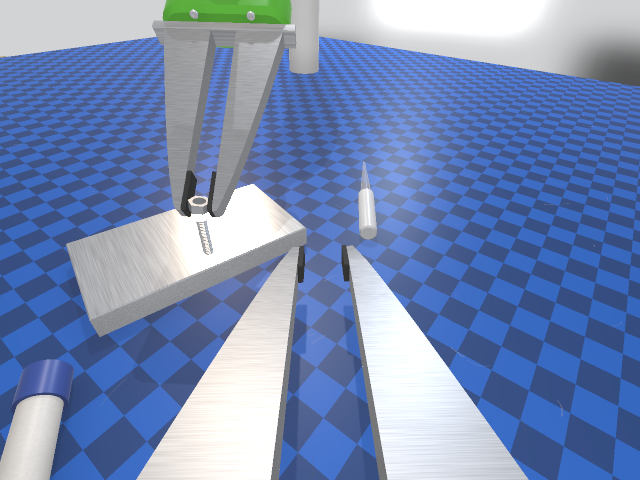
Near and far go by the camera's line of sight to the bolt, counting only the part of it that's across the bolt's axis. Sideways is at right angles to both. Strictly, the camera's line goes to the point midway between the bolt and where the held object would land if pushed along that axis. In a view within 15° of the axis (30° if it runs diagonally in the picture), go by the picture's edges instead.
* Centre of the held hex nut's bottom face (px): (199, 209)
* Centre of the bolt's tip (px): (201, 219)
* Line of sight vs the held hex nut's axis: 57.3 degrees
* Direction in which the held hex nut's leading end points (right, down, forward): [-0.16, 0.79, 0.59]
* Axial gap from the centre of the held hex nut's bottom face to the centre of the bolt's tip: 0.005 m
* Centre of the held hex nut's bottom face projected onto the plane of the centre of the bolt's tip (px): (201, 217)
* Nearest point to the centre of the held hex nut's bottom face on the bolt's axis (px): (199, 210)
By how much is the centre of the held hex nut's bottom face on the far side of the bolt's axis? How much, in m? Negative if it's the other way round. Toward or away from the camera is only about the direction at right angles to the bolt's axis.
0.001
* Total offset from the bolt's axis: 0.001 m
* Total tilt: 8.3 degrees
